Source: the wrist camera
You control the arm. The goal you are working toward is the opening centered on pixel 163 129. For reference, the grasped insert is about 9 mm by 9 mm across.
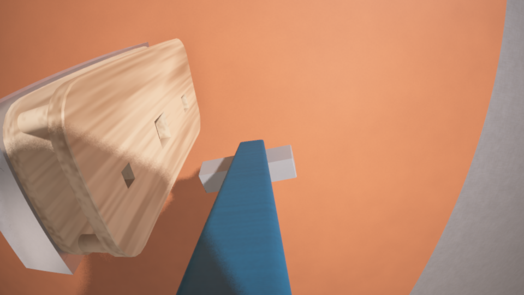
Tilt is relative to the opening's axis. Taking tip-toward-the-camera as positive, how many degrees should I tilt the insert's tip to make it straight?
3 degrees

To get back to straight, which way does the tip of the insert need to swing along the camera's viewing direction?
Toward the camera

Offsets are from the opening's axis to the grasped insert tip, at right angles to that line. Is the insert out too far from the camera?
Yes

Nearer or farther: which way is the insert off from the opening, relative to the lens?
Farther

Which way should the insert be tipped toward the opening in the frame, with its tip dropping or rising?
rising

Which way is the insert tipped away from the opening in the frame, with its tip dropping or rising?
dropping

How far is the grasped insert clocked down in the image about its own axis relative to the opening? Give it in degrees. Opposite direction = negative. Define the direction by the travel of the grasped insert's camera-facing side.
7

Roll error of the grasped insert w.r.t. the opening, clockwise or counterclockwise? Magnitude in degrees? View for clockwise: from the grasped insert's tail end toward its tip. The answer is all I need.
7° counterclockwise
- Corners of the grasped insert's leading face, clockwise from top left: (202, 161), (209, 178), (206, 193), (198, 175)
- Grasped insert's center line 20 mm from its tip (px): (252, 168)
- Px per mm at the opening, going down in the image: 2.9
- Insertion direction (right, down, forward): [-0.99, 0.12, 0.08]
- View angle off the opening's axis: 67°

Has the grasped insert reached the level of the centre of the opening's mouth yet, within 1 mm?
No
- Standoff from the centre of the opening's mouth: 7.7 mm
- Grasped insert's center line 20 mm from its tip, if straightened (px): (253, 171)
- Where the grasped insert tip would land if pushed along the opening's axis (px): (185, 179)
